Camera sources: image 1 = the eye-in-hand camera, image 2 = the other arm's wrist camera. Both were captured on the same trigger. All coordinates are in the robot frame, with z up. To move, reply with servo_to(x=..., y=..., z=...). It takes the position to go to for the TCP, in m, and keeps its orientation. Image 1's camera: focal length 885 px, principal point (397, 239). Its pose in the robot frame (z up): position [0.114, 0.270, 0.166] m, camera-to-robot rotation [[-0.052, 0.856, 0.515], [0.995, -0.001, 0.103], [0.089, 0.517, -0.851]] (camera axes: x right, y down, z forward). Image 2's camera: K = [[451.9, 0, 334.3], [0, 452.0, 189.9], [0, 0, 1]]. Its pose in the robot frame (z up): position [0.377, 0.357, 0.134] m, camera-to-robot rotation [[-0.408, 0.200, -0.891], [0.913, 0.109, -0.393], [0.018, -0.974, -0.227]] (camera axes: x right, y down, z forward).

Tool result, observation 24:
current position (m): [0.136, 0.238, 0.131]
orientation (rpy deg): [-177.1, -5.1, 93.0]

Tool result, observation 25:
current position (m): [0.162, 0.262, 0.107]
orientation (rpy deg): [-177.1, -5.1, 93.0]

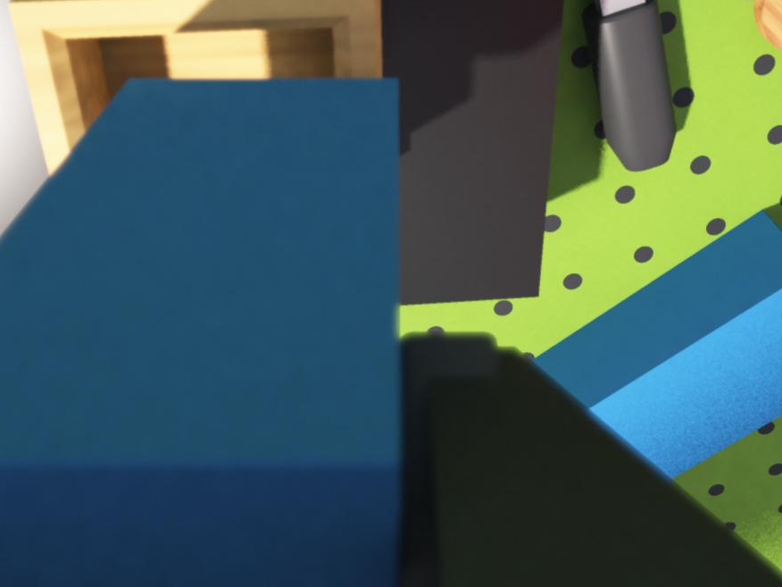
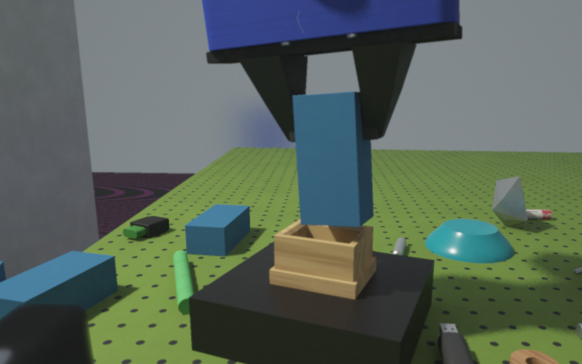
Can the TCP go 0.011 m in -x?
servo_to(x=0.151, y=0.262, z=0.107)
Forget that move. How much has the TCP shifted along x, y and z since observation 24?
[0.026, 0.024, -0.024]
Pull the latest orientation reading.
[-177.1, -5.1, 93.0]
